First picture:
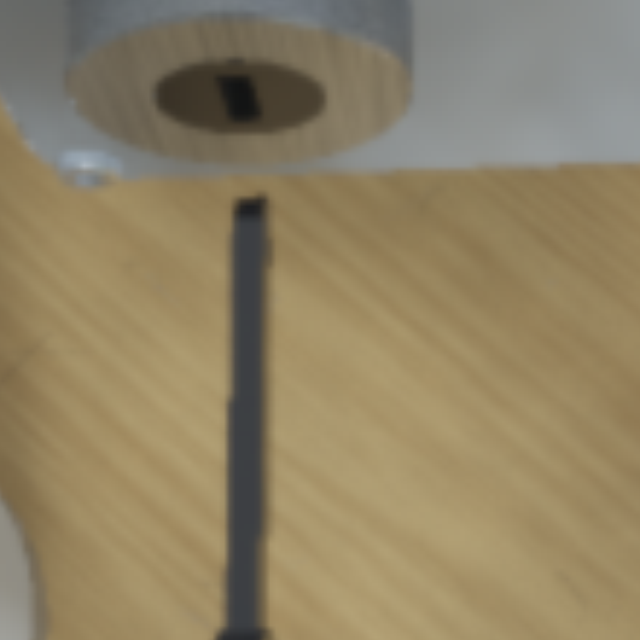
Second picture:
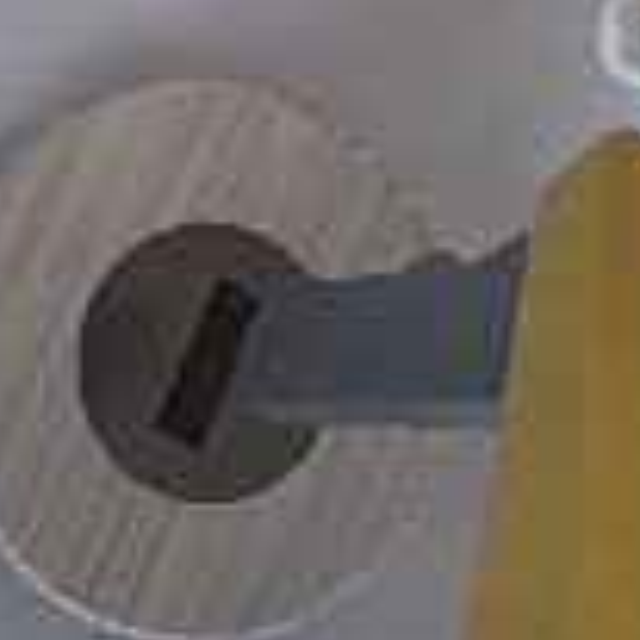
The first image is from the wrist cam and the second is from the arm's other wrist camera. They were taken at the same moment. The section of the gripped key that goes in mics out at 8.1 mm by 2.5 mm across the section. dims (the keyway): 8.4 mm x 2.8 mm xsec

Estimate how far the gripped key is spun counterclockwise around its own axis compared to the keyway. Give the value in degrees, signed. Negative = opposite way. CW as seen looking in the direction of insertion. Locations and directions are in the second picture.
-1.1
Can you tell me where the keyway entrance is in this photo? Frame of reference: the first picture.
x=240, y=98
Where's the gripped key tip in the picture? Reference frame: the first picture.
x=253, y=202
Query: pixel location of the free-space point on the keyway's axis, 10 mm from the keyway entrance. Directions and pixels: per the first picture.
x=238, y=213
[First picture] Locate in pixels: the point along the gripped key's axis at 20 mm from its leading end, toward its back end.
x=250, y=447
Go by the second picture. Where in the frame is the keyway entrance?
x=209, y=363
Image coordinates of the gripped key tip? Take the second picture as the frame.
x=271, y=338
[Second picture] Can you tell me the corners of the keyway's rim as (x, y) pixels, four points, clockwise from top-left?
x=219, y=274, x=266, y=299, x=199, y=451, x=151, y=427
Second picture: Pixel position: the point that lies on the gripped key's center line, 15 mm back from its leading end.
x=415, y=332
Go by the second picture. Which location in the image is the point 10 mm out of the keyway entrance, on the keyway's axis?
x=295, y=360
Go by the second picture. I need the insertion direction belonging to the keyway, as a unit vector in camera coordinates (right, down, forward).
[-0.53, 0.04, 0.85]
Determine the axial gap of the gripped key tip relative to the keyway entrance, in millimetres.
8.8
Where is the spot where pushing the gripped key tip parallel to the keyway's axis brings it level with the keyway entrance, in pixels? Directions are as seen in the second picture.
x=196, y=341
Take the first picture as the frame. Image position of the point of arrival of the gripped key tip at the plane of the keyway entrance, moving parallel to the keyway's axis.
x=255, y=101
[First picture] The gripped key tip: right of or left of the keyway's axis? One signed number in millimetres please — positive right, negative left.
1.2
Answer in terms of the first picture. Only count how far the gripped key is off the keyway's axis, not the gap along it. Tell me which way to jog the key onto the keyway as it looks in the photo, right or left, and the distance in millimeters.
Left, 1.2 millimeters
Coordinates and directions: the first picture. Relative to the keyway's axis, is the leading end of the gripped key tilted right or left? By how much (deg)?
0.1 degrees left
